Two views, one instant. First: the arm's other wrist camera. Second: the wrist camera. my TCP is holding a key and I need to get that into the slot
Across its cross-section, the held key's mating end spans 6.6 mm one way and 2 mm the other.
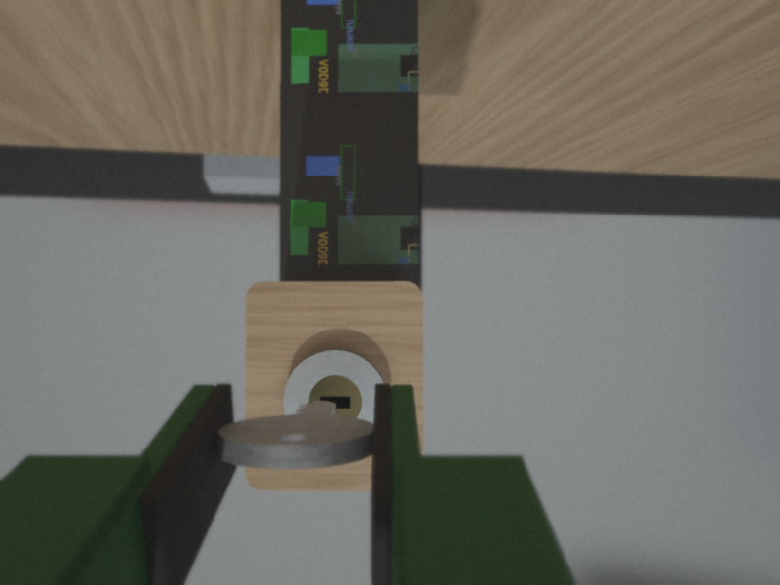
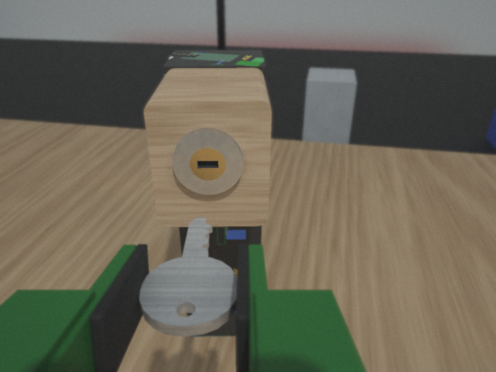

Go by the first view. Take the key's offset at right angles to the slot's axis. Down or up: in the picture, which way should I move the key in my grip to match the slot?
down
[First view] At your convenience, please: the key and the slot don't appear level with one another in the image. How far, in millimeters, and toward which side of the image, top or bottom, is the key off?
Toward the top, 4 mm
